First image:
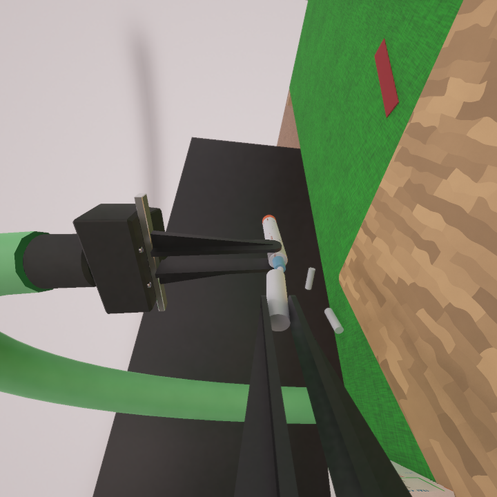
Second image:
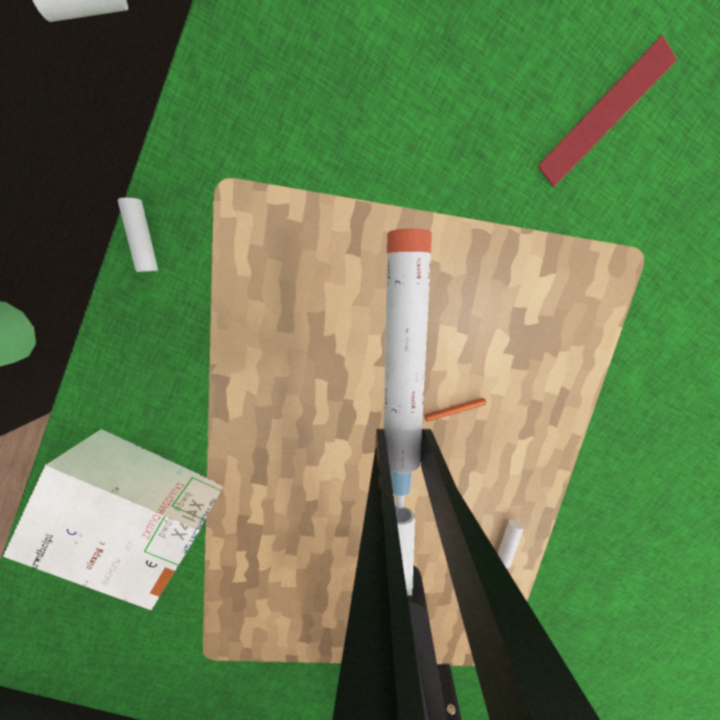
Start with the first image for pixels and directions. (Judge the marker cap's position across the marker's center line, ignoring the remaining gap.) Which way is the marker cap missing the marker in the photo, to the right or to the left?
It's missing it to the left.

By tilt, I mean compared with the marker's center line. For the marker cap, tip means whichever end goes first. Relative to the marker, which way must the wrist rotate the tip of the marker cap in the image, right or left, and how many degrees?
Left, 4 degrees

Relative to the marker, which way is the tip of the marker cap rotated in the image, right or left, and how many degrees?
Right, 4 degrees

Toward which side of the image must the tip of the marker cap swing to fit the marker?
Left
